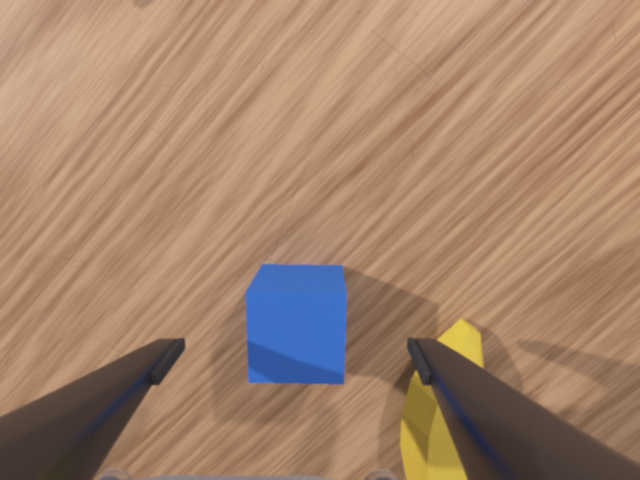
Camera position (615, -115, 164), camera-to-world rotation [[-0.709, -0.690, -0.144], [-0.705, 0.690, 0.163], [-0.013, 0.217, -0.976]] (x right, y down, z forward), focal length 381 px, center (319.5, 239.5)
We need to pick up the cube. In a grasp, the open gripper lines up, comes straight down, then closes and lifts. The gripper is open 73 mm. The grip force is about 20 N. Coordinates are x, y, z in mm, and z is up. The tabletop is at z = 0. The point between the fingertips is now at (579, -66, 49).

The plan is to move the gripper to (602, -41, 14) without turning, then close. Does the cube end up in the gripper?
No

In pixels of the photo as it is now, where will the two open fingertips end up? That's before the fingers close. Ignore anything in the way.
(135, 305) and (308, 305)
